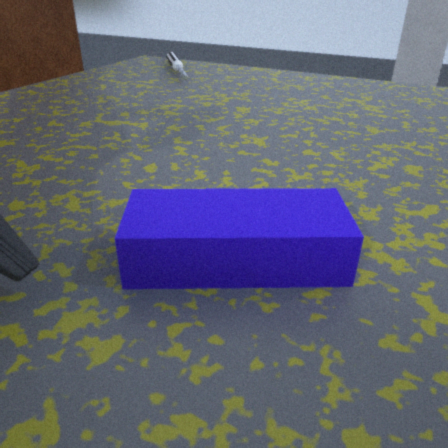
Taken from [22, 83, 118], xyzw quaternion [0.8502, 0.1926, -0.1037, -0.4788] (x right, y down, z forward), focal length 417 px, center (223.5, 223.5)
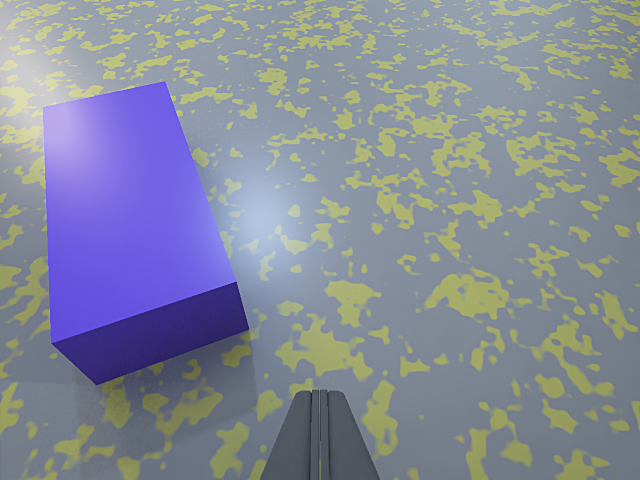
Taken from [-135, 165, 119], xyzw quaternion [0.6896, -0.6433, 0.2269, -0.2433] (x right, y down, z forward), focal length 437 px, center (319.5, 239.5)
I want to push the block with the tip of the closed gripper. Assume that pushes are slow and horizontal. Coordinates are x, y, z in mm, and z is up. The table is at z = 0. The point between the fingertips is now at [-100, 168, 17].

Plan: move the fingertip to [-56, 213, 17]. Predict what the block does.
It slides along with almost no turn.

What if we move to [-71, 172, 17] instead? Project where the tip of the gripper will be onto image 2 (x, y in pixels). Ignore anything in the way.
[312, 289]

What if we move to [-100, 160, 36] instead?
[359, 366]
